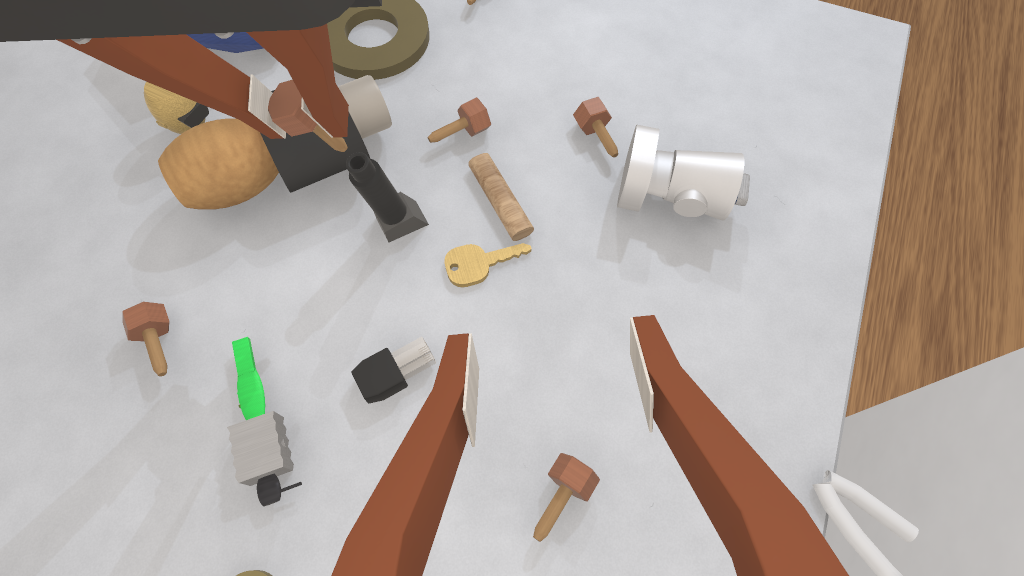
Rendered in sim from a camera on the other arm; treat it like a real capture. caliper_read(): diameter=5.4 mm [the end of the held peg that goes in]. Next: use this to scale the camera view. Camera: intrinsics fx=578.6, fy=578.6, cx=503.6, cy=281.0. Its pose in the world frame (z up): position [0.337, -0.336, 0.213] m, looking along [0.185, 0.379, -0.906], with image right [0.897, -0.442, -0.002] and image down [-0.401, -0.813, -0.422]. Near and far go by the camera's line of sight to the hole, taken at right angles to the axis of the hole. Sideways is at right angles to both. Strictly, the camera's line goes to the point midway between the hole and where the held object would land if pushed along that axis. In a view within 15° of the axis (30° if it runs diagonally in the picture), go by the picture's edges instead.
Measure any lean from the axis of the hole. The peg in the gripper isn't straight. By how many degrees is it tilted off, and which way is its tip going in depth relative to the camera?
8°, tip toward the camera

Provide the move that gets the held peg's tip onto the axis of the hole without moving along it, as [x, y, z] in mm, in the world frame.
[1.1, -0.7, 0.2]

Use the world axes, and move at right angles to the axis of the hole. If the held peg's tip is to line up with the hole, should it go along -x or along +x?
+x

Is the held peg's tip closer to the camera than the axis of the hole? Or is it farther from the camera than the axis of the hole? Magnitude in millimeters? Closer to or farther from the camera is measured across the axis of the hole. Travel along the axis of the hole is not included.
Farther, 1 mm

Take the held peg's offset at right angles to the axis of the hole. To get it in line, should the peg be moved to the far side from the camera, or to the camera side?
To the camera side, 1 mm.
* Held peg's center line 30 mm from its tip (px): (290, 102)
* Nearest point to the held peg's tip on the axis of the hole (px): (347, 148)
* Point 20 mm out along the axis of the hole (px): (336, 133)

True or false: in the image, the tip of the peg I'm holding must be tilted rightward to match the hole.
False

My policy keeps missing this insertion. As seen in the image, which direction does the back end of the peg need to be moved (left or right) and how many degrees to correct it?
Right, 11 degrees
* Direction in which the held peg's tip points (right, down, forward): [0.37, 0.33, 0.87]
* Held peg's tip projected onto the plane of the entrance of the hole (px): (353, 162)
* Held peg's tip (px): (343, 148)

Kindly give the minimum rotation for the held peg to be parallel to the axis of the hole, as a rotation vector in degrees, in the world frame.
[6, 12, 1]
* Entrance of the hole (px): (356, 162)
